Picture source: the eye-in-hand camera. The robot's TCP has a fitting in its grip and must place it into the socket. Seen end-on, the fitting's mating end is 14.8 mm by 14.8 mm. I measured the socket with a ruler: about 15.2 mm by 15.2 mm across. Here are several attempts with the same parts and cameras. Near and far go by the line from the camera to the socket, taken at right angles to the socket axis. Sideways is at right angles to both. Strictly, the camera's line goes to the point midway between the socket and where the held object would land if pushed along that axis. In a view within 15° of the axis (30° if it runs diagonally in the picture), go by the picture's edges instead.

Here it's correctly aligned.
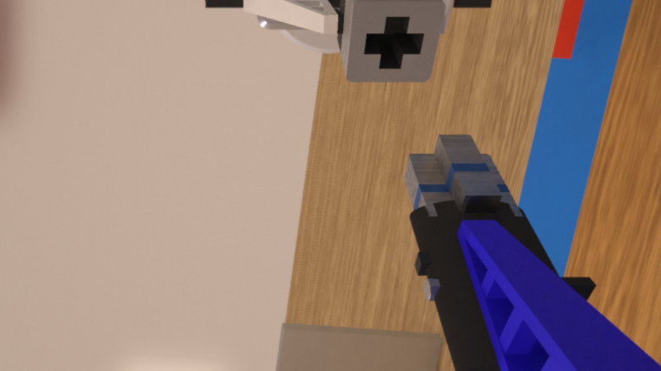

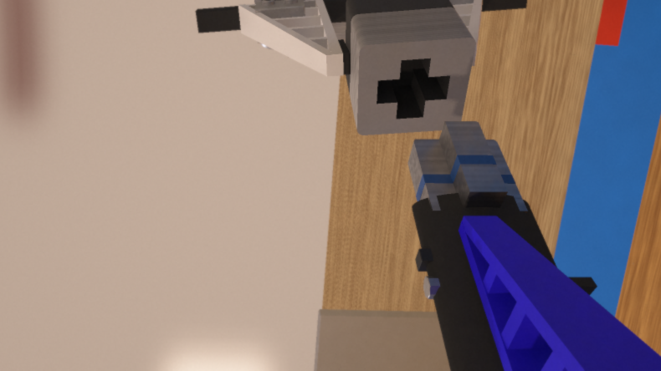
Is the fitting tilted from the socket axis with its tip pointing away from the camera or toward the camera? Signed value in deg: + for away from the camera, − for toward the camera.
-4

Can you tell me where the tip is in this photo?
(450,149)

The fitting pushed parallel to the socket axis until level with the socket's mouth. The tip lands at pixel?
(424,86)

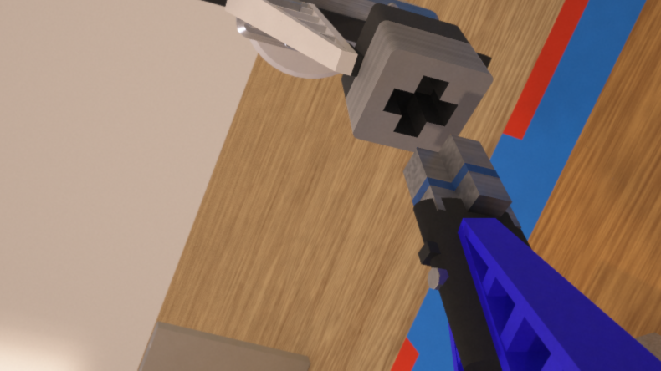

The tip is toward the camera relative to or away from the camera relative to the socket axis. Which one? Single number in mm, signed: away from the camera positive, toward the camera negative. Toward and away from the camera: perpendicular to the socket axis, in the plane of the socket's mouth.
-0.1

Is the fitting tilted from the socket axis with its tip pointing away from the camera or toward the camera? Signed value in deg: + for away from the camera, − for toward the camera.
0

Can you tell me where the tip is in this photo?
(444,166)

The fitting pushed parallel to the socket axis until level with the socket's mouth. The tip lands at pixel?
(419,107)

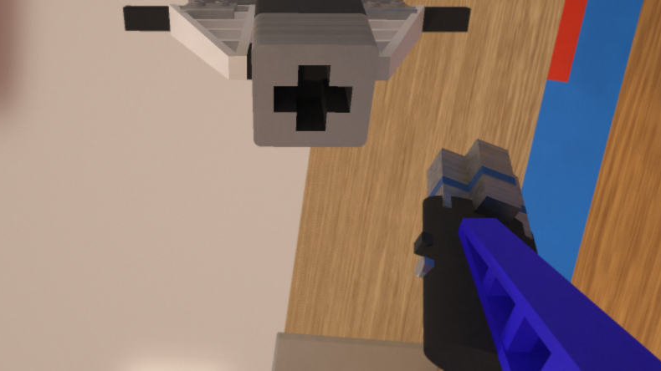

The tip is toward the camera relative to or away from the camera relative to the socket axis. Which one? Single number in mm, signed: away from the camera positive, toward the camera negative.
18.4

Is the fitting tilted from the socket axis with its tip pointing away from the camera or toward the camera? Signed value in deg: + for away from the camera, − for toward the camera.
6

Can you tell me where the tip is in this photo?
(471,171)

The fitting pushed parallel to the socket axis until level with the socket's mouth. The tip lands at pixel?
(453,134)

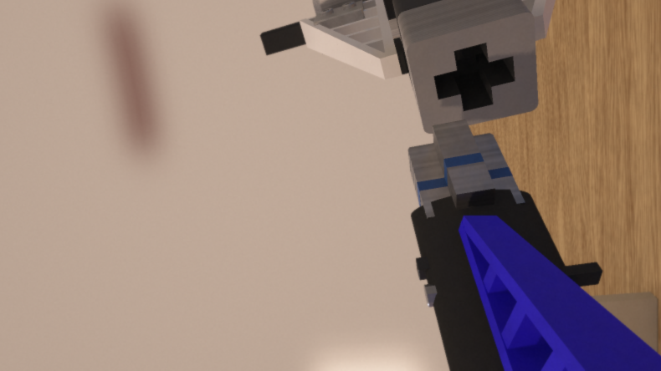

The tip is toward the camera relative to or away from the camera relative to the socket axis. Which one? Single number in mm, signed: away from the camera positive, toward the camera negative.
0.7

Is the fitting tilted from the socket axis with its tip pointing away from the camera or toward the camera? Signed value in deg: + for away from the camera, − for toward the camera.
-5

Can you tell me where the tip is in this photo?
(449,150)

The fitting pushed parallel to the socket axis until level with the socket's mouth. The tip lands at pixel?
(432,97)

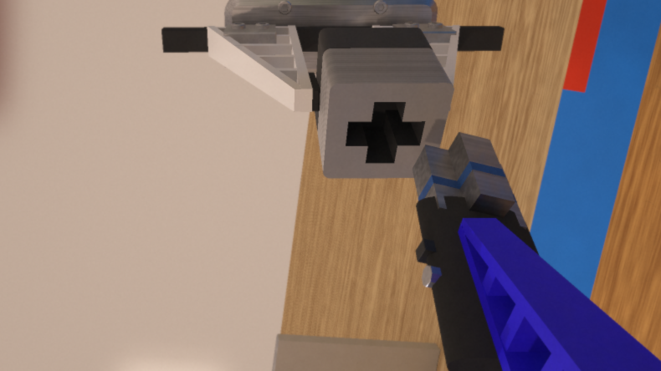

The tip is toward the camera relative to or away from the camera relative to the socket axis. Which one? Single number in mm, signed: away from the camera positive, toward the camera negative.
5.5

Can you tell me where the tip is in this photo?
(455,164)

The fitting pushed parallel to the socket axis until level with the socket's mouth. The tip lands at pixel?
(442,135)

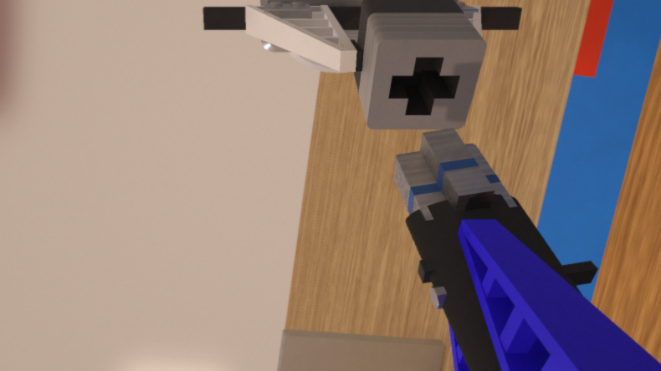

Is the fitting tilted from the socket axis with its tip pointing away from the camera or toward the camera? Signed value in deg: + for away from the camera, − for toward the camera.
-5

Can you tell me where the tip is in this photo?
(432,159)

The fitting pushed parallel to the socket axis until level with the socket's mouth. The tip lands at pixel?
(403,87)

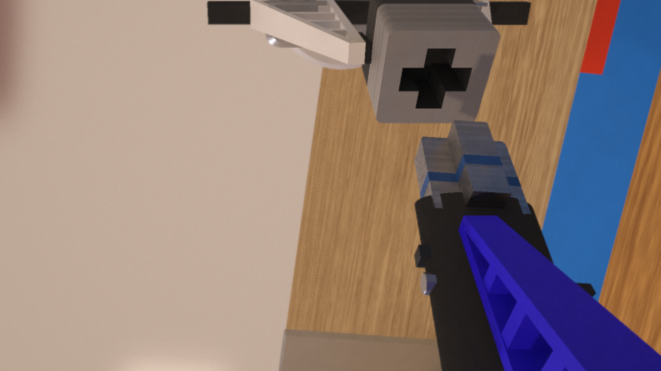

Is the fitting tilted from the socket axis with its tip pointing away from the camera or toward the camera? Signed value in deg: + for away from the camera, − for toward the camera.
-4

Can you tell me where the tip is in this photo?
(458,149)

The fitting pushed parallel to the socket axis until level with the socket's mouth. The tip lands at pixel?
(425,79)
